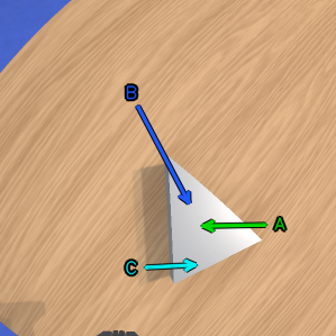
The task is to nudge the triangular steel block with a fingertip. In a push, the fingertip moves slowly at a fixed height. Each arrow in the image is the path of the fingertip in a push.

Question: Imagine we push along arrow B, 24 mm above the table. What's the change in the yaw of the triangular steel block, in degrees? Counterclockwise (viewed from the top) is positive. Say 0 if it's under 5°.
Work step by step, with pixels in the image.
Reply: The push goes from [138, 106] to [188, 202].
In the image, it goes mostly down.
The center of mass is at [198, 226].
The push's line passes through the center of mass.
Pushing down, through the center of mass, slides it with almost no turn.
Answer: 0
